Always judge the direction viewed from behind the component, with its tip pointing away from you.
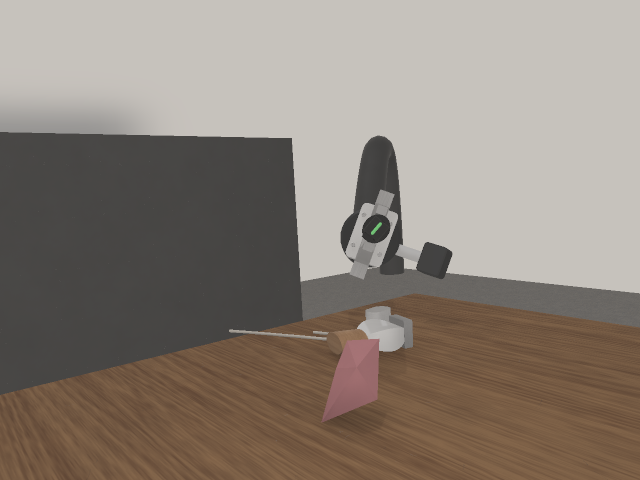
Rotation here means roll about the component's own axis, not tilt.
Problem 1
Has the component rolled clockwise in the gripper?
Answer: no
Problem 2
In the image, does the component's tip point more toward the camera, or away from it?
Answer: toward
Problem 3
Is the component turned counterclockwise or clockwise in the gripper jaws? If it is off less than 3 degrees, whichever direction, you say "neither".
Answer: counterclockwise
